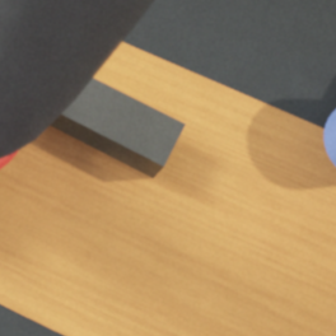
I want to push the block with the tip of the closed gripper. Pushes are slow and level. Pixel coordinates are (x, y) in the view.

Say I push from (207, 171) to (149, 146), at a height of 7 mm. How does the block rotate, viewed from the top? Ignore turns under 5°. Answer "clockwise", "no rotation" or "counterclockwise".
no rotation
